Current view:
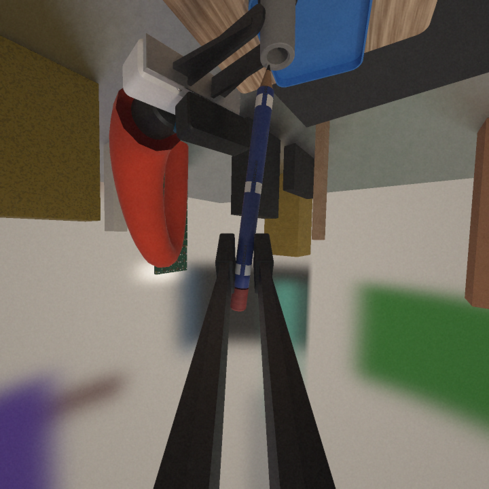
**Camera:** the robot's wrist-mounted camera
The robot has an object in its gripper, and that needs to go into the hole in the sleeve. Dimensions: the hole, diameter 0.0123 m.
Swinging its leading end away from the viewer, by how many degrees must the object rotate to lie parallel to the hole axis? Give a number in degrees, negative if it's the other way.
-1
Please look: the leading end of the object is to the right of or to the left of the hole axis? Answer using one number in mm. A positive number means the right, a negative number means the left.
-4.8
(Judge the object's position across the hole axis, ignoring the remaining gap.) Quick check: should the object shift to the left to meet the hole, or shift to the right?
It should shift to the right.
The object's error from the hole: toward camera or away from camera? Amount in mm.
Away from camera, 1.4 mm.
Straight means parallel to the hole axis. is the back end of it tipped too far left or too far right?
left
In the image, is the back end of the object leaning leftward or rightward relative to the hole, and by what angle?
Leftward, 7°
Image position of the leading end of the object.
(268, 65)
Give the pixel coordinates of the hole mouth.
(277, 58)
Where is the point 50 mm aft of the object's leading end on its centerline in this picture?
(258, 150)
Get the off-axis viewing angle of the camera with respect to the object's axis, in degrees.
53 deg
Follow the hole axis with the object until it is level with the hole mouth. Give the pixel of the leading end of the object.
(268, 60)
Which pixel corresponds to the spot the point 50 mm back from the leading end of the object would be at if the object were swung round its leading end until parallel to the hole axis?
(268, 151)
